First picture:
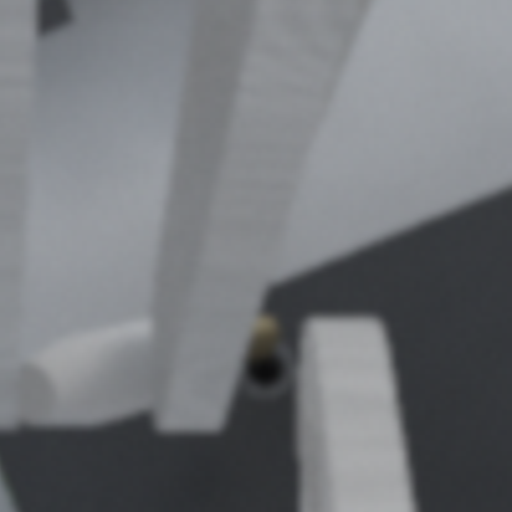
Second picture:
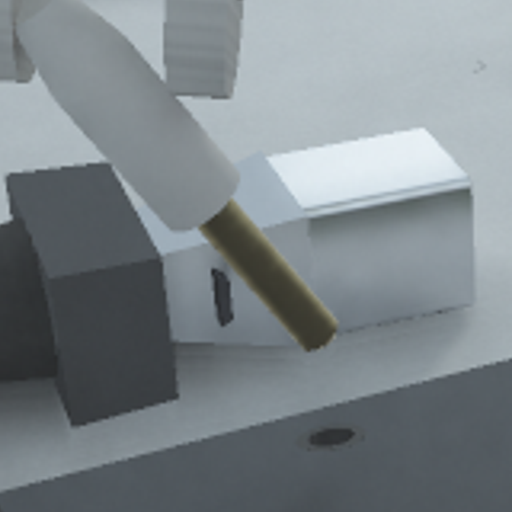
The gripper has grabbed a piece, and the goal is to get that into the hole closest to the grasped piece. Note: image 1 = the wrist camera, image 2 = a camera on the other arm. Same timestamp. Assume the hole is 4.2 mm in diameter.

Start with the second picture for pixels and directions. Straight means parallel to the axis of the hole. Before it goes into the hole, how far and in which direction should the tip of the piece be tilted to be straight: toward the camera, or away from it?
16.8° toward the camera

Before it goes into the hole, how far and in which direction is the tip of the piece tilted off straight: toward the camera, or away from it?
16.8° away from the camera

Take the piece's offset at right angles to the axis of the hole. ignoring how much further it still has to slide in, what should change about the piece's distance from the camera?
make it closer

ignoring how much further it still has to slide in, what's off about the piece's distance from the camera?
it's too far

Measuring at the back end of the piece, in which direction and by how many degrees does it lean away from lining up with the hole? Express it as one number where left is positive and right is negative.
+27.4°
